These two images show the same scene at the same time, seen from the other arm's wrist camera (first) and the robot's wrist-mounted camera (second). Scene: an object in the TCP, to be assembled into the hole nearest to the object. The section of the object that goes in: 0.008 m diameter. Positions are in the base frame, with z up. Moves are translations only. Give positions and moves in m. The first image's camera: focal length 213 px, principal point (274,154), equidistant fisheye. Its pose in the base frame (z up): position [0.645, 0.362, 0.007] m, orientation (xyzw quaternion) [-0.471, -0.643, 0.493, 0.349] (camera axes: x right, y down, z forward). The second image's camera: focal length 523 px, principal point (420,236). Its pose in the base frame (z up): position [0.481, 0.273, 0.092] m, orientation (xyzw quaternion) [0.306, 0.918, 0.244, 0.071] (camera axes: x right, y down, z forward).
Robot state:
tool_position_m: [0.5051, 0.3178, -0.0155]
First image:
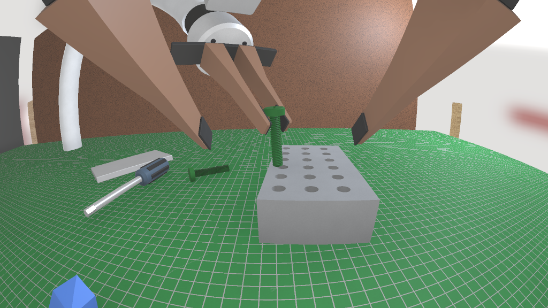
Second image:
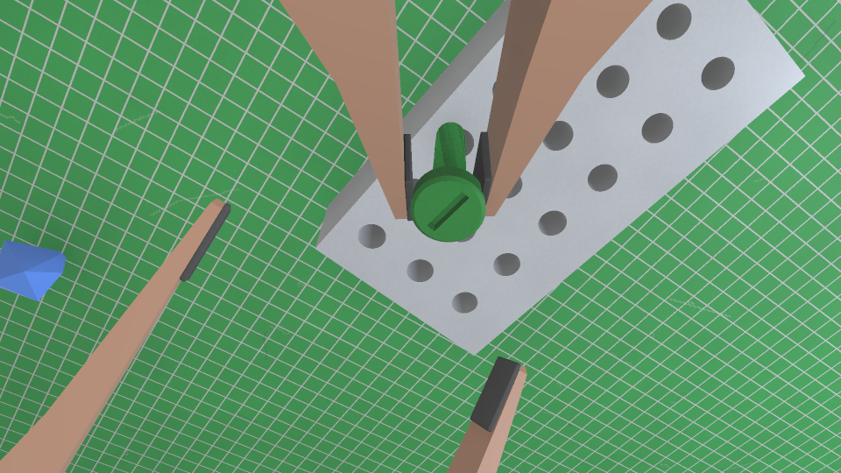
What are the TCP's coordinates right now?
[0.5051, 0.3178, -0.0155]
